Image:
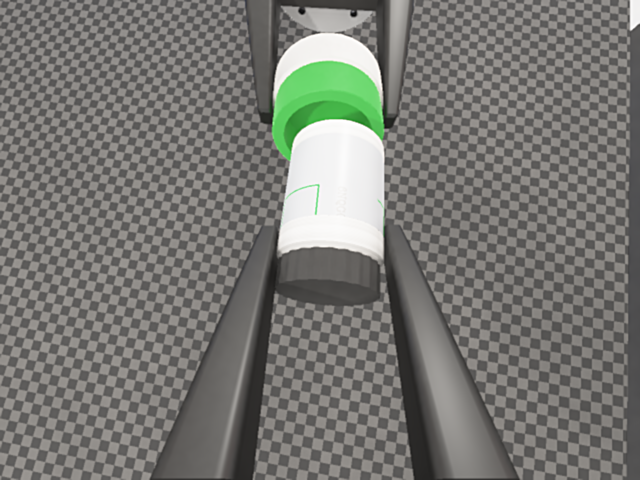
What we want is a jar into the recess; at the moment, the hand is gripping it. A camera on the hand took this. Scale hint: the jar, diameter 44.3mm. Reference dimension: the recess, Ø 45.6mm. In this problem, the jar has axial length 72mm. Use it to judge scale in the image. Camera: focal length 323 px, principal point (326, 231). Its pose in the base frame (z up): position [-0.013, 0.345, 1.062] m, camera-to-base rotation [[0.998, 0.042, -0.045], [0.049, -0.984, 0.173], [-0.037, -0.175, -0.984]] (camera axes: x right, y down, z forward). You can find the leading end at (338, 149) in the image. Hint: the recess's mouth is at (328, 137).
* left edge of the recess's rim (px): (284, 138)
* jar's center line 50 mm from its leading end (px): (331, 243)
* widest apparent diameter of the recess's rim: 89 px
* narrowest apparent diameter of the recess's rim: 66 px
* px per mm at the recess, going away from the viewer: 1.4
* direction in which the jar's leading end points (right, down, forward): [0.08, -0.90, 0.42]
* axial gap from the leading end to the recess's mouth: 10 mm
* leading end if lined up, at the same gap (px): (328, 152)
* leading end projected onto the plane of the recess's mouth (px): (337, 134)

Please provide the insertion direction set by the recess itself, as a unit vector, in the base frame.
[-0.06, 0.95, -0.32]

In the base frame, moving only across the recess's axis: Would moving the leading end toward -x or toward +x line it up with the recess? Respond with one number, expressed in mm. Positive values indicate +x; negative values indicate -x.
-5

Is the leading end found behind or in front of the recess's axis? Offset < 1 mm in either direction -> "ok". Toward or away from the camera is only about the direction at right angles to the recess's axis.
in front

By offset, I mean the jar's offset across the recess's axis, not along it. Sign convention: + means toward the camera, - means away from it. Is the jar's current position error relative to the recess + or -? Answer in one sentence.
The error is +.

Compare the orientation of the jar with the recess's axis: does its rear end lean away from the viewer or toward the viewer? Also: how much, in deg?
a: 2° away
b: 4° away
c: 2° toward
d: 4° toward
b

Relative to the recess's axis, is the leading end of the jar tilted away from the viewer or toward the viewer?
toward

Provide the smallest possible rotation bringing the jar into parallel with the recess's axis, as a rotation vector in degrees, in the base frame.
[-4, 1, 4]

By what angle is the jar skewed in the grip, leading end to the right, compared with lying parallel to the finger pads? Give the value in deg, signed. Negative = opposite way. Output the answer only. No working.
5
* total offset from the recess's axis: 5 mm
